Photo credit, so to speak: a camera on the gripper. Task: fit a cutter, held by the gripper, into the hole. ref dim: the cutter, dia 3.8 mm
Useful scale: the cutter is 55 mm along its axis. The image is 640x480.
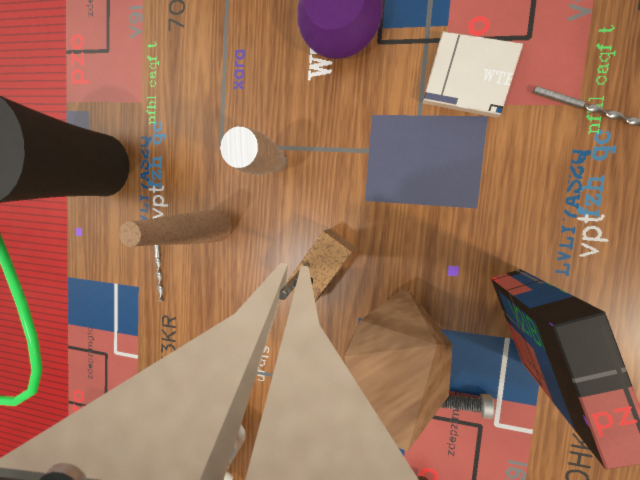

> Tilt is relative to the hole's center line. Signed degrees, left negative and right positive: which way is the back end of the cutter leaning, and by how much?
+4°
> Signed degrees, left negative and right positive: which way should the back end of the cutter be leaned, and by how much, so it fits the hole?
-4°
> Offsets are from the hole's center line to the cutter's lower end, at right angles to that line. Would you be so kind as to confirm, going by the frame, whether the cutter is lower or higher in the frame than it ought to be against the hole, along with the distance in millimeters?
Higher, 9.3 mm
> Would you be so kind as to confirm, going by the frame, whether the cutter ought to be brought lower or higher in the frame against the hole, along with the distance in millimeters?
Lower, 9.3 mm
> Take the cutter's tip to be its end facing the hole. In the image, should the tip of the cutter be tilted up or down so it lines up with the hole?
down
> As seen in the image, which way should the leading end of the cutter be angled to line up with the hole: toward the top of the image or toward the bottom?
bottom
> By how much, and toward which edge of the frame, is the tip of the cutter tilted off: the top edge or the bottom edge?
4° toward the top edge
